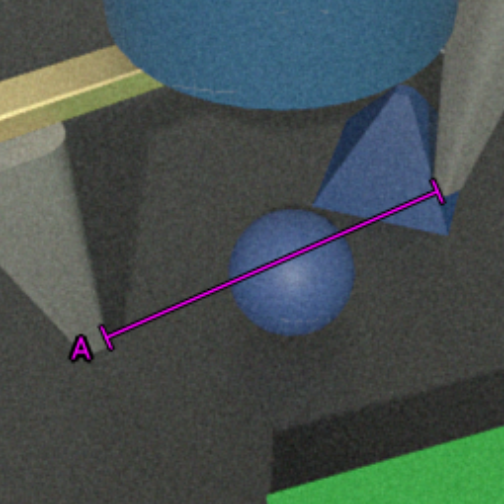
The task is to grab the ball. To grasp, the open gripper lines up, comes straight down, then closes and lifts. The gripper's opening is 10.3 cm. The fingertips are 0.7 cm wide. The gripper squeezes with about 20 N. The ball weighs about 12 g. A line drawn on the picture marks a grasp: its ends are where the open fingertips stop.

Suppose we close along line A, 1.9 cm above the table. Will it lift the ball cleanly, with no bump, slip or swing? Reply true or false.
true
